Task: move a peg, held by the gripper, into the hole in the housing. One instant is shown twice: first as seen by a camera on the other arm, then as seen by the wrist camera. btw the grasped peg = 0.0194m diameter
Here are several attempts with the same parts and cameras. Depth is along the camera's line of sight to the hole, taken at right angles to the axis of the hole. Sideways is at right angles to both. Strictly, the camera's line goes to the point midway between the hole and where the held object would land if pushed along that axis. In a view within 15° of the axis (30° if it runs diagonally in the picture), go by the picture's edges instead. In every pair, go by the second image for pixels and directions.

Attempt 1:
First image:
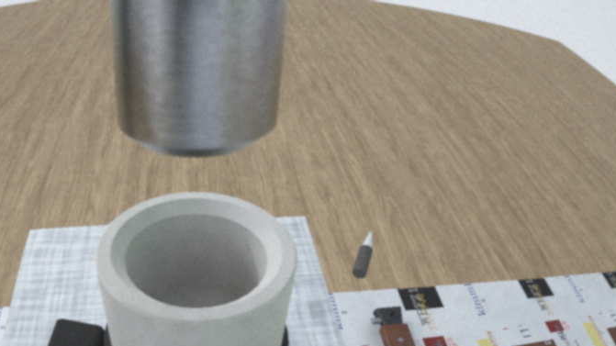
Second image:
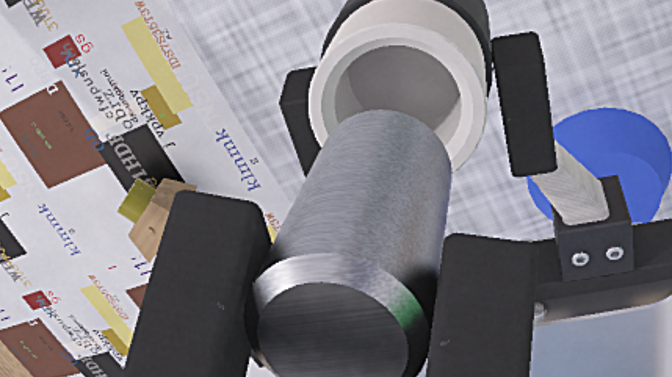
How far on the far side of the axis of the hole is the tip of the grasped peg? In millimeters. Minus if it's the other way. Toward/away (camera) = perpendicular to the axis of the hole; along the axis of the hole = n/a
+0.9
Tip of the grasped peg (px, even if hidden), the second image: x=386, y=166
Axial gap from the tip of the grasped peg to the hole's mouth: 19.3 mm

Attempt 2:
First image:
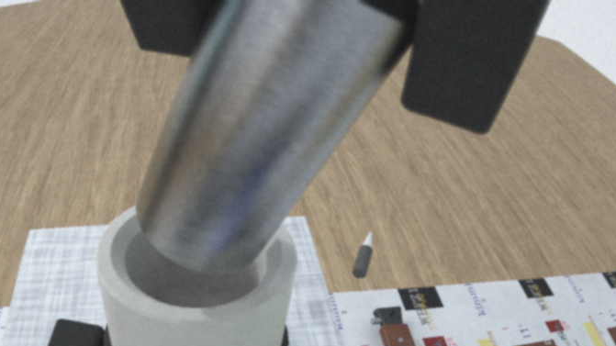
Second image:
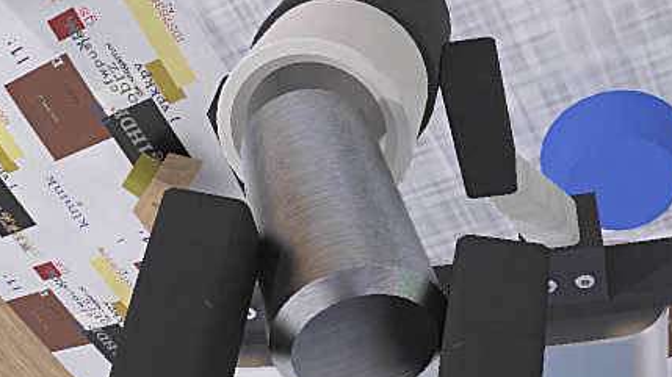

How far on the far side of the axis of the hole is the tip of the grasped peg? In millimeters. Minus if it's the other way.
-0.4
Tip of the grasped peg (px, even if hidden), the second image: x=306, y=143
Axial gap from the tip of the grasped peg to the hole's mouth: 3.4 mm
